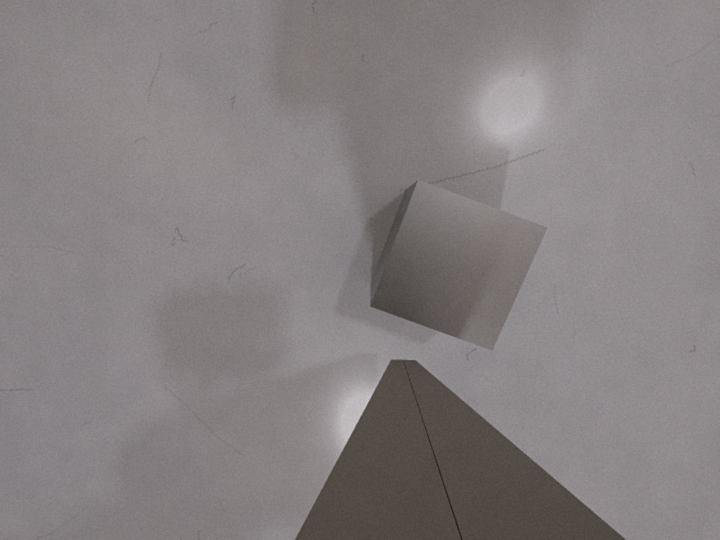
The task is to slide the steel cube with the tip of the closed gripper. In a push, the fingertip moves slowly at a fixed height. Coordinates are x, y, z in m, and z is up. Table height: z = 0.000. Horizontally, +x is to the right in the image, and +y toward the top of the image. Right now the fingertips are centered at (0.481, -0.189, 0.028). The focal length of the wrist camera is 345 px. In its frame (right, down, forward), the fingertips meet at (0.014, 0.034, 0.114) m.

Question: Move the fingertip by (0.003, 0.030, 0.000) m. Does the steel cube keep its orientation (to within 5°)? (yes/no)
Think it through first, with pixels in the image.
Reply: The push goes from (402, 373) to (414, 284).
In the image, it goes mostly up.
The center of mass is at (442, 259). Projected to the push's height, it's at (448, 263).
The push's line passes left of the center of mass.
Pushing up, left of the center of mass, turns it clockwise.
Answer: no

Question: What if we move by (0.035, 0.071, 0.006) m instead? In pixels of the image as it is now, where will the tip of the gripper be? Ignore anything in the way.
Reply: (534, 145)

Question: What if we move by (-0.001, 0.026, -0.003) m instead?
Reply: (399, 292)
